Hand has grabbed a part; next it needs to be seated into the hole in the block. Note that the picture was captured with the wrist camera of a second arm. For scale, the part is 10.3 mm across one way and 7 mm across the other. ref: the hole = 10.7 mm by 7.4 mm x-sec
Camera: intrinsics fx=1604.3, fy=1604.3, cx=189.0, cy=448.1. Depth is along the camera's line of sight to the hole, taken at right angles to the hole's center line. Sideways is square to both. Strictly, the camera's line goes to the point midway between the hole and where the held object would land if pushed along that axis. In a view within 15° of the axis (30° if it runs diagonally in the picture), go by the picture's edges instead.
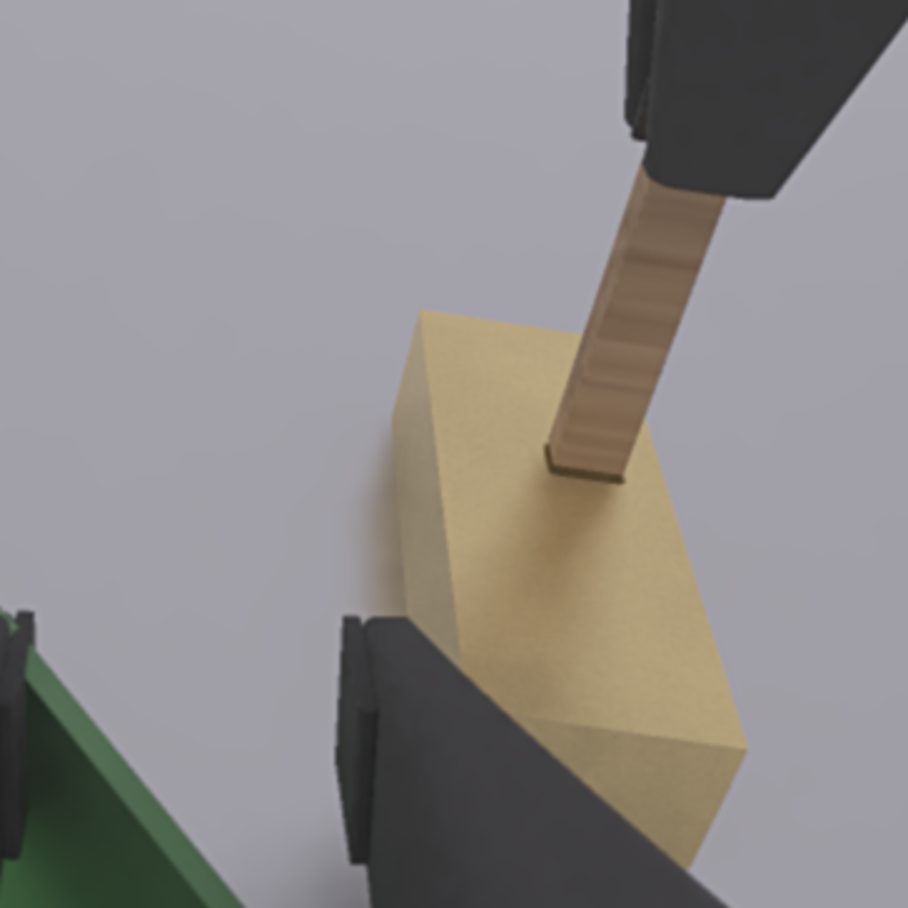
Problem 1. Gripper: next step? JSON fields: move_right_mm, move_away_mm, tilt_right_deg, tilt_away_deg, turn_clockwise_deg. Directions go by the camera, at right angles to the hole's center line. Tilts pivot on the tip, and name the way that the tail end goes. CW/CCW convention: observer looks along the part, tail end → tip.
{"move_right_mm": 0.1, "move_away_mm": -0.1, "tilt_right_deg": 0, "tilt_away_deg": 0, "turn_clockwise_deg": 0}
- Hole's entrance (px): (583, 463)
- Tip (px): (585, 455)
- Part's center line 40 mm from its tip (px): (673, 208)
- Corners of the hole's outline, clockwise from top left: (544, 443), (615, 454), (624, 484), (550, 473)
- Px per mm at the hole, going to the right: 7.1
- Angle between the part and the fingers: 0.1°
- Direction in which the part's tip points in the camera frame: [-0.14, 0.80, 0.58]
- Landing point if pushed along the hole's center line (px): (583, 463)
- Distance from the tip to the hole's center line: 0.01 cm
